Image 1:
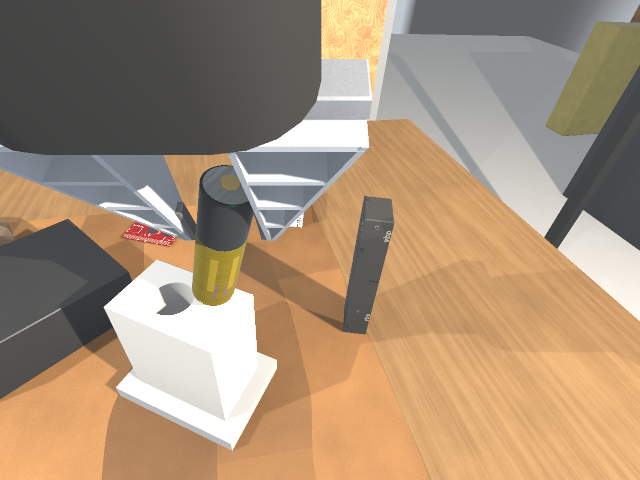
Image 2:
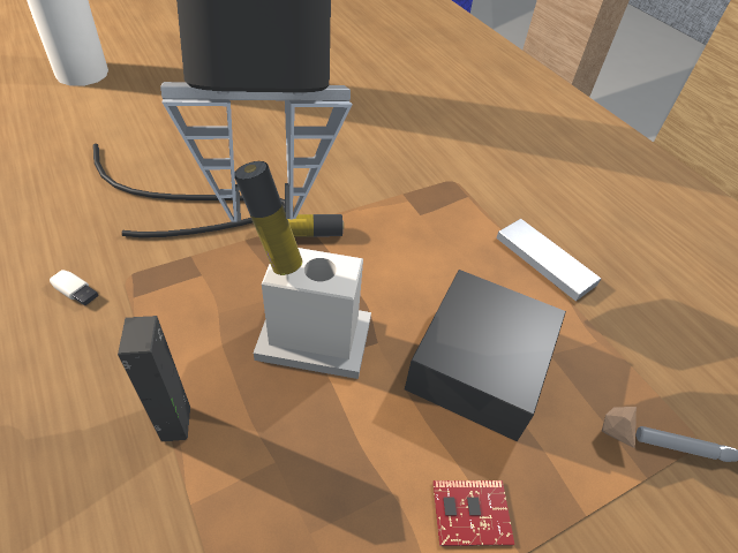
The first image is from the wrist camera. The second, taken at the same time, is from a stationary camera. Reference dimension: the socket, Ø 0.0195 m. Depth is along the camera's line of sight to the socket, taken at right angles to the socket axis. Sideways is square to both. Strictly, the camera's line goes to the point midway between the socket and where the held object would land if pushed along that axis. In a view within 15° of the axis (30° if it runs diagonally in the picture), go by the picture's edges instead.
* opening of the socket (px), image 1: (172, 298)
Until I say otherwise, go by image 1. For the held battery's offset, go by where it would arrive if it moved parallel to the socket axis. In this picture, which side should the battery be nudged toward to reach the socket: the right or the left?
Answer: It should be nudged toward the left.
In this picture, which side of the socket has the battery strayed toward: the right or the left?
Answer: It has strayed toward the right.
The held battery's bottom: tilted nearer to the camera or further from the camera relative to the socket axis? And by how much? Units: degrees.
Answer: 15.2 degrees further
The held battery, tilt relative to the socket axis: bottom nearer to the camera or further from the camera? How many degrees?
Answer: 15.2 degrees further
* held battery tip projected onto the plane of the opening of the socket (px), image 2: (288, 273)
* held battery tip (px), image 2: (287, 265)
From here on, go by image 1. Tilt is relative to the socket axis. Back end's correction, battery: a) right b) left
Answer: b
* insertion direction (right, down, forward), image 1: [-0.07, 0.76, 0.65]
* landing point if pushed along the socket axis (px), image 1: (215, 299)
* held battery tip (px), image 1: (213, 287)
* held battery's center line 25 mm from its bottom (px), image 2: (274, 231)
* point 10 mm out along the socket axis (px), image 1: (167, 283)
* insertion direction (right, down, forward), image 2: [-0.07, 0.66, 0.75]
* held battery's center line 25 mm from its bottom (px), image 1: (218, 256)
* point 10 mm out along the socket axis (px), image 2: (320, 258)
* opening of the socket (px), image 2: (320, 269)
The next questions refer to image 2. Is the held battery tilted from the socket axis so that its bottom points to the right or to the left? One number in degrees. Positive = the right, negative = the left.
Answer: 14.3
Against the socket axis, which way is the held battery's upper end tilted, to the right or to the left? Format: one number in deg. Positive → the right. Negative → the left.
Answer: -14.3
